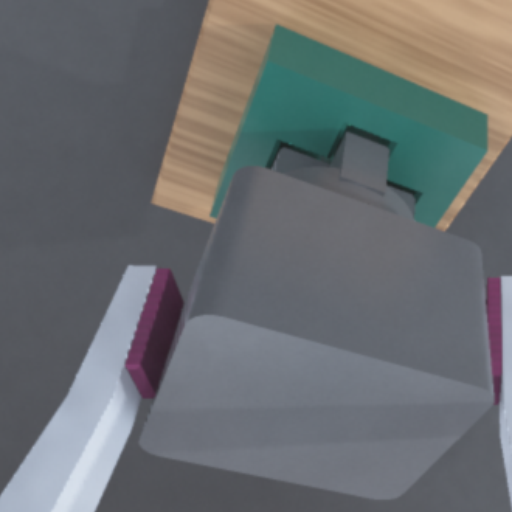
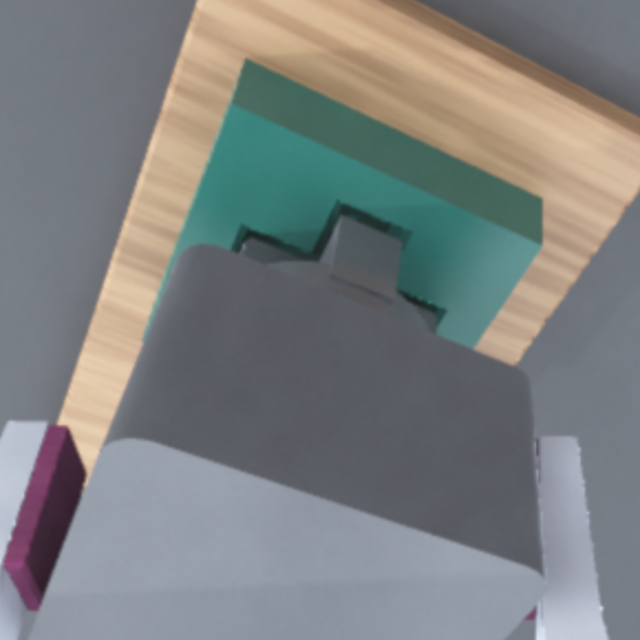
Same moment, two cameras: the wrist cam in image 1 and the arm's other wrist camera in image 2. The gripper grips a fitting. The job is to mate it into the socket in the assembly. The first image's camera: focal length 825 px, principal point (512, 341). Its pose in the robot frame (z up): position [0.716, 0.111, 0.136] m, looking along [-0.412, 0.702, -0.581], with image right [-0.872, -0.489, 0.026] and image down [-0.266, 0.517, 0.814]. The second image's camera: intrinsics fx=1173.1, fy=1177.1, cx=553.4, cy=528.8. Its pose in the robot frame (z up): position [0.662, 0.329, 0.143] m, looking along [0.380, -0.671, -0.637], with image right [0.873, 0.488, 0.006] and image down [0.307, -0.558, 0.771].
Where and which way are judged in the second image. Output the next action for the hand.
It's lined up and straight, so push it straight in.

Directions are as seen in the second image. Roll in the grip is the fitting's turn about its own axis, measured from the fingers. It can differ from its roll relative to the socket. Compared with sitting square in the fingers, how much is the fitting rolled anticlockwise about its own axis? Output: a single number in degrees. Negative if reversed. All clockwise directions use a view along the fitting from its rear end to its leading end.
-26
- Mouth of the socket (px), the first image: (343, 184)
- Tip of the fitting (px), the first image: (343, 185)
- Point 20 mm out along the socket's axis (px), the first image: (333, 262)
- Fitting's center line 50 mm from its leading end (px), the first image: (314, 404)
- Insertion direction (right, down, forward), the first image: [-0.03, -0.81, 0.58]
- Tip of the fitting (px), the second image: (334, 296)
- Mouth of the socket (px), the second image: (334, 295)
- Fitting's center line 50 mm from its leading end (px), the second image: (282, 595)
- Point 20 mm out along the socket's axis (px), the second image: (316, 398)
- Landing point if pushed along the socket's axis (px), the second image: (334, 295)
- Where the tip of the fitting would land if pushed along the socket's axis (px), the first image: (343, 184)
